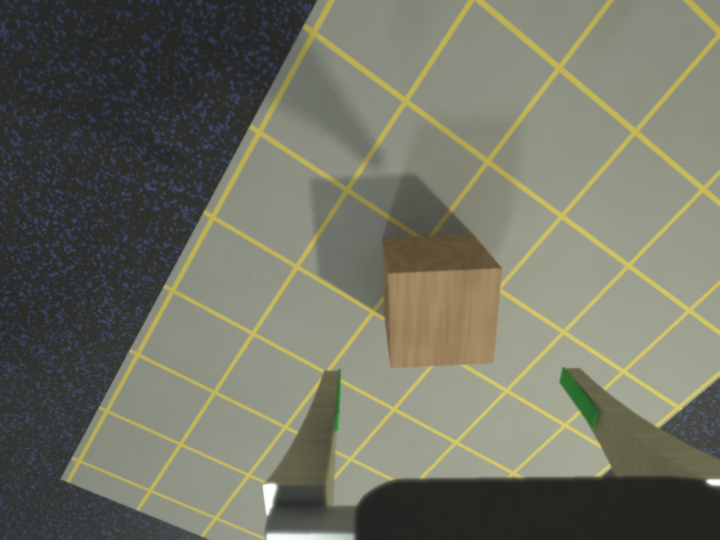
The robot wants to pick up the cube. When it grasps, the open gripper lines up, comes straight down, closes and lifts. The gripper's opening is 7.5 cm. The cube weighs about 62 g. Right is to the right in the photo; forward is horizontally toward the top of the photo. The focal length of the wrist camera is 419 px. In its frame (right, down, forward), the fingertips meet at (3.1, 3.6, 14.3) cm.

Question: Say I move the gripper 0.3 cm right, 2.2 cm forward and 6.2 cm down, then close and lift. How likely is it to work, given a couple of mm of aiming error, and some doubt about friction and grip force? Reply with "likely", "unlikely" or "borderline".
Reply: borderline

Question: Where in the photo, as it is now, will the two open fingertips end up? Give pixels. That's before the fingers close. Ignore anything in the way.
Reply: (351, 252) and (515, 251)

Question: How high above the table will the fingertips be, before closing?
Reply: 2.6 cm

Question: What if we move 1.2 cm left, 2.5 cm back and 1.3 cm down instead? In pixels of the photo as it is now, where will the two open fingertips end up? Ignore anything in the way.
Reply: (313, 407) and (504, 405)

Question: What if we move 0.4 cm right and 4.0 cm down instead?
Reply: (353, 318) and (528, 316)

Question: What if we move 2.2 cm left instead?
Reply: (276, 376) and (496, 374)

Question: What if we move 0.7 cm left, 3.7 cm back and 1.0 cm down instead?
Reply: (326, 438) and (515, 436)
